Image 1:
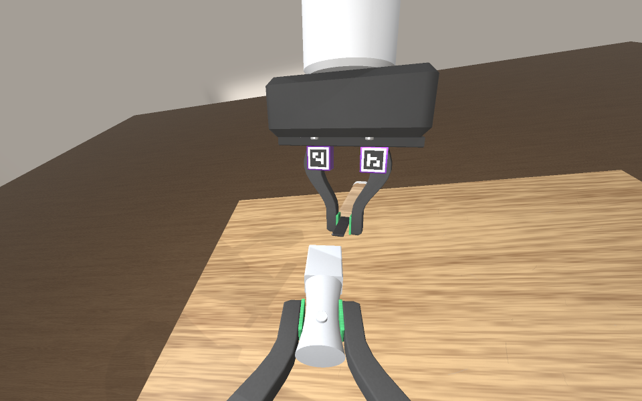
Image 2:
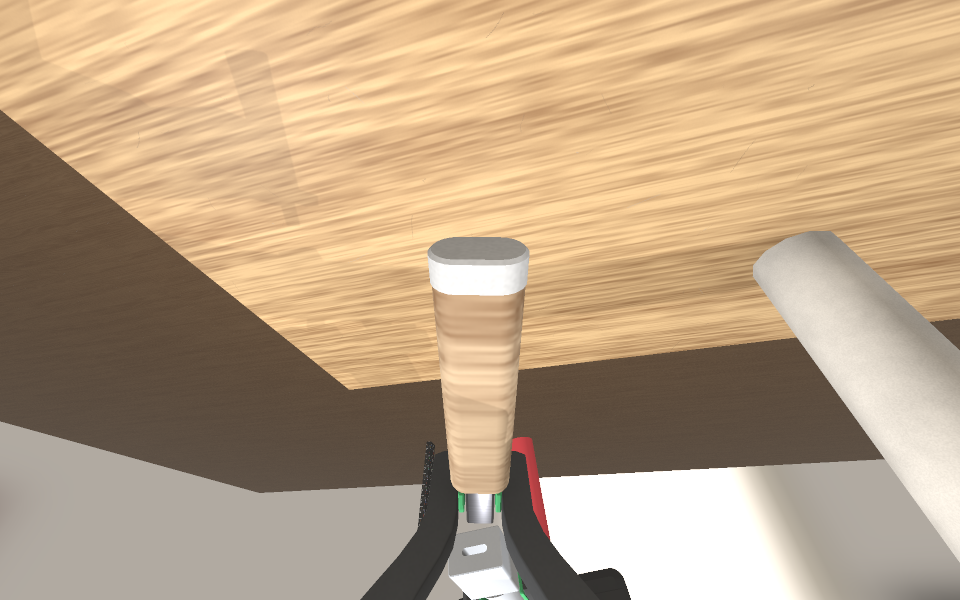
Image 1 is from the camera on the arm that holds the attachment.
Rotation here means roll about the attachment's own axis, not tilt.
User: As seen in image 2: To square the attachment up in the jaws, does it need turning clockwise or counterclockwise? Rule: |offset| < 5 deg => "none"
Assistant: none
